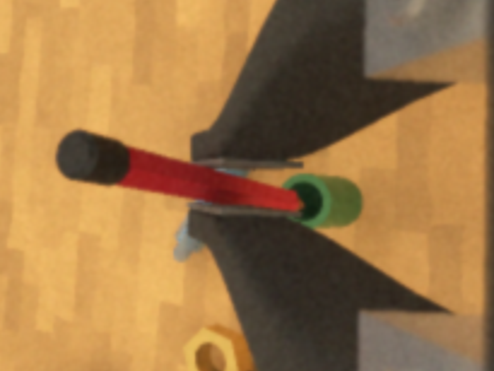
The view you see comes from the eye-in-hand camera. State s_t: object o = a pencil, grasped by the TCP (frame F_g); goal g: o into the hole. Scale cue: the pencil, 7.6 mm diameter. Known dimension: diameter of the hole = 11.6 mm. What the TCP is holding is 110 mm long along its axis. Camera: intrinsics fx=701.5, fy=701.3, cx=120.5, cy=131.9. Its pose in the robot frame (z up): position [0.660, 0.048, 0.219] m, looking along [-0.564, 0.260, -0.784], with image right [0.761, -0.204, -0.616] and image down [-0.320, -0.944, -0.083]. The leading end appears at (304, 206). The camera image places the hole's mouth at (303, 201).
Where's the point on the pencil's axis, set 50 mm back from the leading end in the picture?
(233, 190)

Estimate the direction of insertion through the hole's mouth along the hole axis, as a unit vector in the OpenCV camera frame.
[0.62, 0.08, 0.78]

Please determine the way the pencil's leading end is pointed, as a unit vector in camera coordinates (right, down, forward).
[0.52, 0.16, 0.84]

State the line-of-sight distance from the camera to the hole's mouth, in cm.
21.0 cm

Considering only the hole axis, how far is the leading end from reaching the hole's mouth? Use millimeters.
9.0 mm

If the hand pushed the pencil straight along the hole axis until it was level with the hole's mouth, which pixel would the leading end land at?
(316, 206)

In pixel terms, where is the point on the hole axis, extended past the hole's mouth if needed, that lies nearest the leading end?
(290, 201)

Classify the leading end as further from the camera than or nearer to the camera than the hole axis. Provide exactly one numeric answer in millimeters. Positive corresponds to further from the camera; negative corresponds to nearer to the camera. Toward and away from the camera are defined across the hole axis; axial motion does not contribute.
-4.0

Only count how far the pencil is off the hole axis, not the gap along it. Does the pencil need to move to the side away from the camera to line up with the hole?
Yes

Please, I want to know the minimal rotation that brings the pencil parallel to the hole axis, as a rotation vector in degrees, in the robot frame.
[2, -7, 0]

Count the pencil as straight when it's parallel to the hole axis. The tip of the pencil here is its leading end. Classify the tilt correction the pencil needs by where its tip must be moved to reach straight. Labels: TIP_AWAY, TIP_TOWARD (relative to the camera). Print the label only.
TIP_TOWARD

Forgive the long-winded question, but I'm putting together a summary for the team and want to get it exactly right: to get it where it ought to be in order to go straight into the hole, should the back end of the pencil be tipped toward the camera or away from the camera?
Away

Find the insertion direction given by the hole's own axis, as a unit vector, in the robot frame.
[0.00, 0.00, -1.00]

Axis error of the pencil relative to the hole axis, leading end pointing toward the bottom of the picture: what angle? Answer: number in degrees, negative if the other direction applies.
4

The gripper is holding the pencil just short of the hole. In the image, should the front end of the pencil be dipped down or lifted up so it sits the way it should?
up

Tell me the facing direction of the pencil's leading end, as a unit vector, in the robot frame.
[-0.13, -0.04, -0.99]
